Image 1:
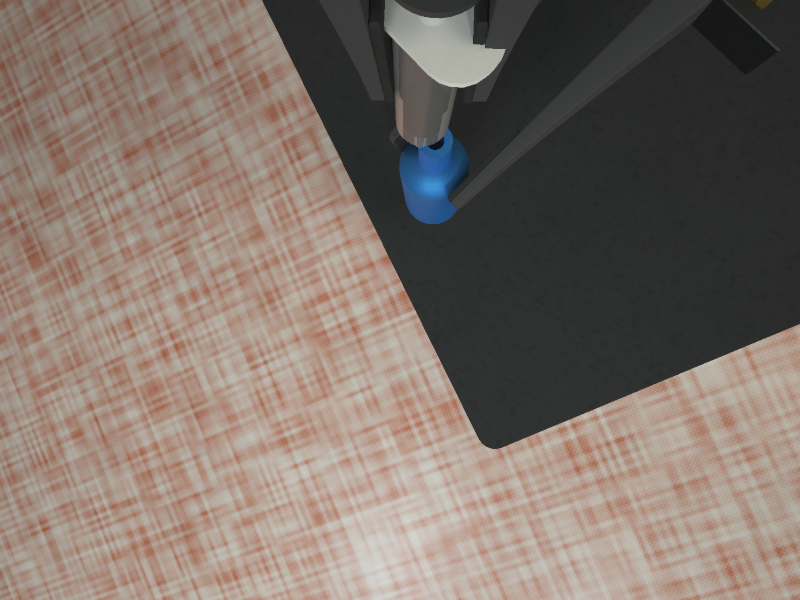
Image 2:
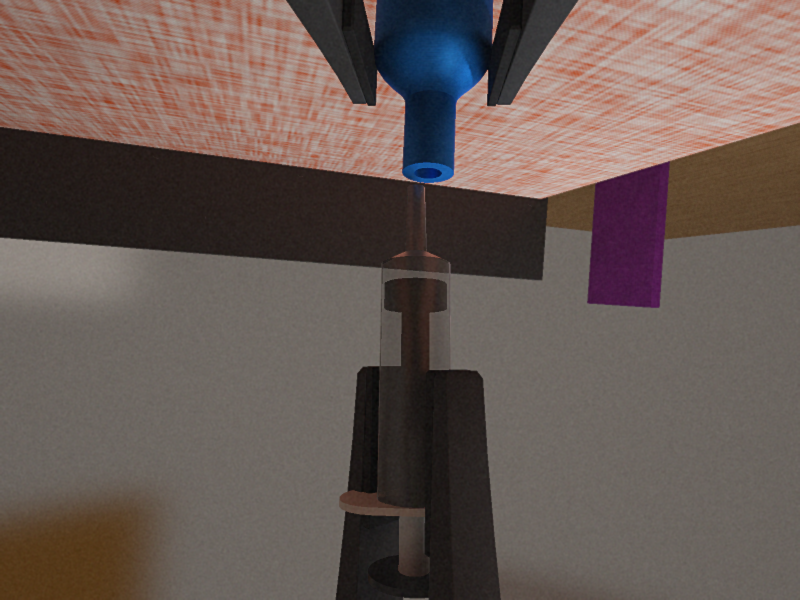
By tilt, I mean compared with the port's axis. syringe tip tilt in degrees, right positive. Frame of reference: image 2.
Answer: -2
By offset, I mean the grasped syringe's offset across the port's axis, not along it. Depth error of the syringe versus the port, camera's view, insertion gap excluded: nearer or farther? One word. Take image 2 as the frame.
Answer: farther
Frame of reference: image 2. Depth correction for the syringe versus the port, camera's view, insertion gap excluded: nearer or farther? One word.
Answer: nearer
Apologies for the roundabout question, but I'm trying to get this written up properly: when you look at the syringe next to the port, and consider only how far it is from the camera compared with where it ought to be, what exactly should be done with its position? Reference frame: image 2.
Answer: Move it closer to the camera
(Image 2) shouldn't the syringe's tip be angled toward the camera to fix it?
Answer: yes
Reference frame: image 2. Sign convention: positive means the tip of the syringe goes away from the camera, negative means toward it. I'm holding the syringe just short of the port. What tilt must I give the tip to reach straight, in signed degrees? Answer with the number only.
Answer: -2
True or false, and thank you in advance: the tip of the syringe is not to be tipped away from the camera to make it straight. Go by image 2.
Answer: True
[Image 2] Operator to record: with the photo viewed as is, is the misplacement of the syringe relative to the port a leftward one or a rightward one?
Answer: Leftward
